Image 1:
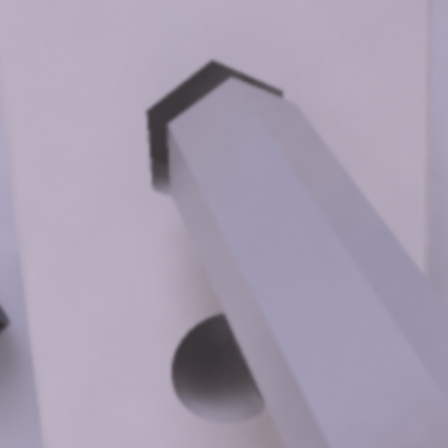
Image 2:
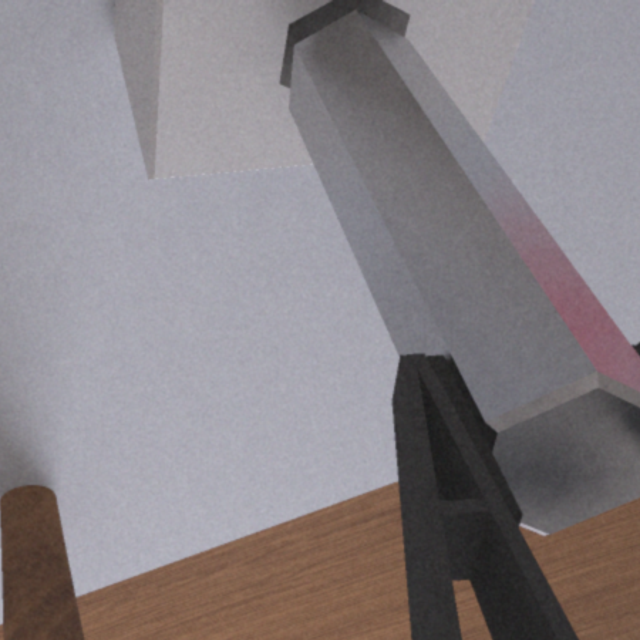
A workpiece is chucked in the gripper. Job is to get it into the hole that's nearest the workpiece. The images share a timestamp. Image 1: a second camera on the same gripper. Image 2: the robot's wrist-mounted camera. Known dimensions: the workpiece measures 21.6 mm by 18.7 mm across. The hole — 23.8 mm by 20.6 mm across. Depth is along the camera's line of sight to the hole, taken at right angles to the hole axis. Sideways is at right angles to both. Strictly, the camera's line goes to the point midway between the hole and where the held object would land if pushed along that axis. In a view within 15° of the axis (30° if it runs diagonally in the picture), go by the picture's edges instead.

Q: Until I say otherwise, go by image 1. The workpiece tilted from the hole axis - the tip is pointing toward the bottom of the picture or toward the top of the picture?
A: up
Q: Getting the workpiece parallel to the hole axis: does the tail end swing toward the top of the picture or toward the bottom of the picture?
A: up
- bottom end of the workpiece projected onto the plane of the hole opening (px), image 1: (224, 141)
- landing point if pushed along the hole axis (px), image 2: (336, 50)
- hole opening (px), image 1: (216, 141)
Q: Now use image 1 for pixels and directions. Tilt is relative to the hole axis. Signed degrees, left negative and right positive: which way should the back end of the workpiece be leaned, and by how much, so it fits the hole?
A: -6°
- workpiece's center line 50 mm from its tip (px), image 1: (329, 315)
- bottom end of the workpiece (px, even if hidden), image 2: (346, 72)
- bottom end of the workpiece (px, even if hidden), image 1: (230, 146)
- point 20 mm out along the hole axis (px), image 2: (377, 127)
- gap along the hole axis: 6.1 mm
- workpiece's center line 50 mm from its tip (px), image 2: (435, 227)
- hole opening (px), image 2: (343, 50)
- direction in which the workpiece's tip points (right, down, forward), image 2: [-0.06, -0.62, 0.78]
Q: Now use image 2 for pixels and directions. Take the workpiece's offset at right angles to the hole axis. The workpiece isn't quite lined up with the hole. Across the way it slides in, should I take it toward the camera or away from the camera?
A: away
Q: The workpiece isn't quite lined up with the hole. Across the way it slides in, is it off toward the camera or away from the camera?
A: toward
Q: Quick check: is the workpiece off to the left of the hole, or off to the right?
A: It's off to the left.
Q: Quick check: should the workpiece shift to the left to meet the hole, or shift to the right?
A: It should shift to the right.
